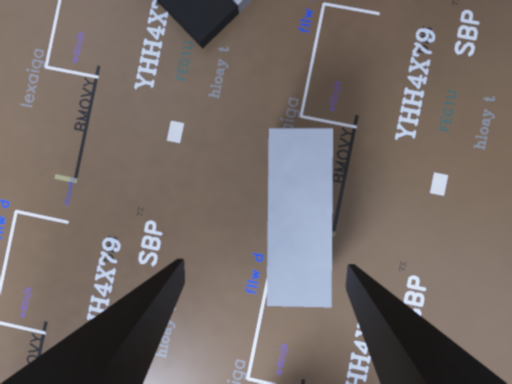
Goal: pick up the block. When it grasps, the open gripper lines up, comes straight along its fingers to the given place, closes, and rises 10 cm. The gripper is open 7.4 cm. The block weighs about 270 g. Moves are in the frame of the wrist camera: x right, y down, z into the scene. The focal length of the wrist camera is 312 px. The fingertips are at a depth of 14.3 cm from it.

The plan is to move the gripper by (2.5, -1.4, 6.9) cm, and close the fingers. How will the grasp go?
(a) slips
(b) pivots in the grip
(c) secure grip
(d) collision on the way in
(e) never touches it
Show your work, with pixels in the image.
Open fingertips: (244, 224) and (354, 227)
Their height above the table: 6.2 cm
Way in: clear.
Between the pads: nothing. They close 0.5 cm short of it.
Answer: e

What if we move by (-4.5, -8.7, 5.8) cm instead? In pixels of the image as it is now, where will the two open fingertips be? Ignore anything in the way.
(135, 112) and (249, 114)

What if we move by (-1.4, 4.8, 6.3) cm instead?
(186, 319) and (297, 323)
